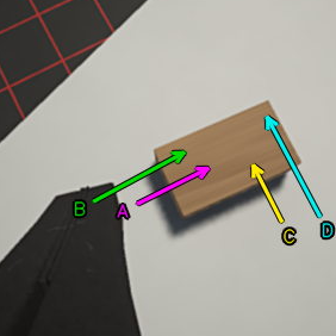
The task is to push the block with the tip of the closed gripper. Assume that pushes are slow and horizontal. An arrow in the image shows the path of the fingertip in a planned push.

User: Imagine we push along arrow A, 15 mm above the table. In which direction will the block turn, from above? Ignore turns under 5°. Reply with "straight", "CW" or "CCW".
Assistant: straight
